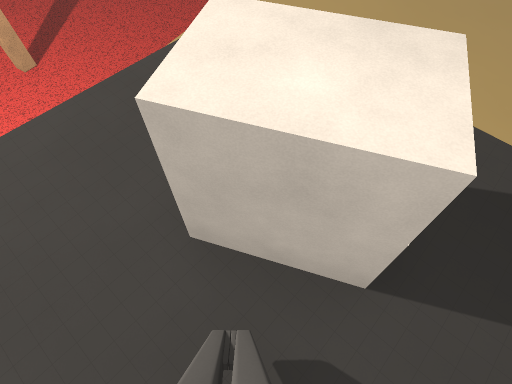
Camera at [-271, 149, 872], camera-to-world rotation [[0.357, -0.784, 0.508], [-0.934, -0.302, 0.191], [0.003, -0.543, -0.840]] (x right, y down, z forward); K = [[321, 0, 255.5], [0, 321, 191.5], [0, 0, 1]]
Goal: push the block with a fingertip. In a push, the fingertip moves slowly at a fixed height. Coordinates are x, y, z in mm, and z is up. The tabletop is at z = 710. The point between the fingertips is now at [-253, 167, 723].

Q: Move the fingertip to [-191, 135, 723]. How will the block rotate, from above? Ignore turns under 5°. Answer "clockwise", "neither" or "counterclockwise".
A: counterclockwise

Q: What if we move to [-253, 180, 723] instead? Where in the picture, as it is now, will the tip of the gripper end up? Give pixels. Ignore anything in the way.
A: [204, 322]
